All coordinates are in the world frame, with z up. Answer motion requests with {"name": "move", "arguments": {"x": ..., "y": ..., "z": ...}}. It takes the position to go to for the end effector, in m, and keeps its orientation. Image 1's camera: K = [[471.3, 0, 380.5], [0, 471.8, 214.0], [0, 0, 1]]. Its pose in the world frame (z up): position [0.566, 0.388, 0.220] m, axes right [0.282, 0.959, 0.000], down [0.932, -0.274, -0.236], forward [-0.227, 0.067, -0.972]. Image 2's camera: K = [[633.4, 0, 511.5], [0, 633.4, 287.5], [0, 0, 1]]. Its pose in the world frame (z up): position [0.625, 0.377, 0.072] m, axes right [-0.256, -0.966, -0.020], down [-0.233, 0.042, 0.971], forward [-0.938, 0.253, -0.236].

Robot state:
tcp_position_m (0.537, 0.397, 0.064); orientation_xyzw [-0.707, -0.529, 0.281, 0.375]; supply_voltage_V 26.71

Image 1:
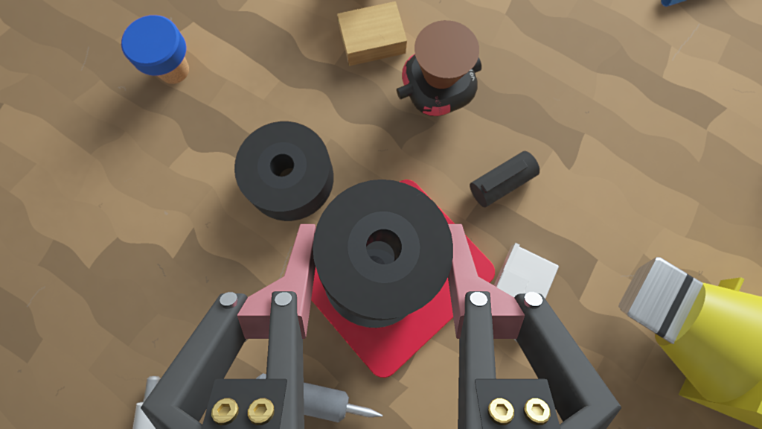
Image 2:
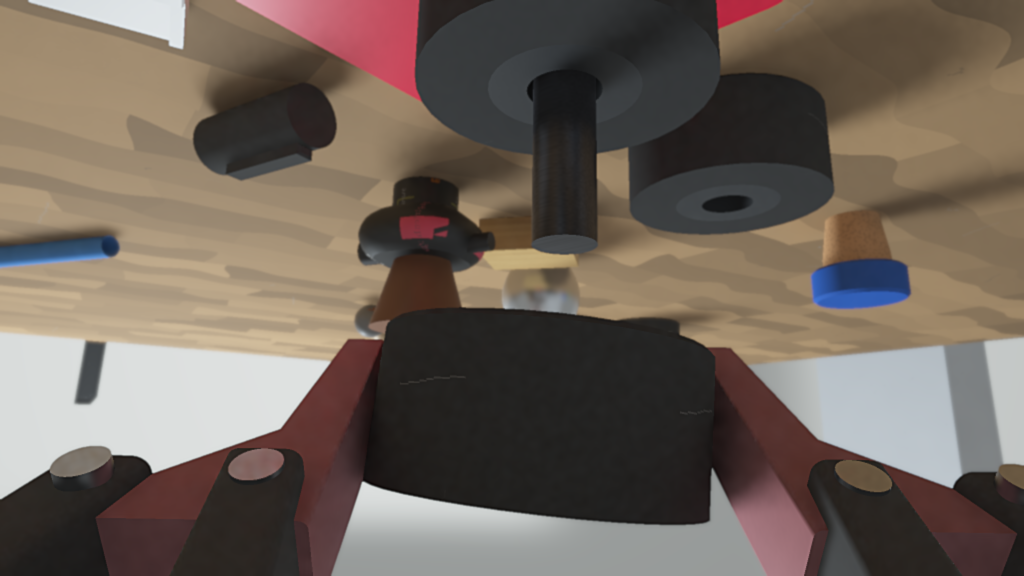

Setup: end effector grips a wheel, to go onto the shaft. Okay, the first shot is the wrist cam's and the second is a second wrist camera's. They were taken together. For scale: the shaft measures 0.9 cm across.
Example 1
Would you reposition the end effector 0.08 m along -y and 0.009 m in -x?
{"name": "move", "arguments": {"x": 0.528, "y": 0.317, "z": 0.064}}
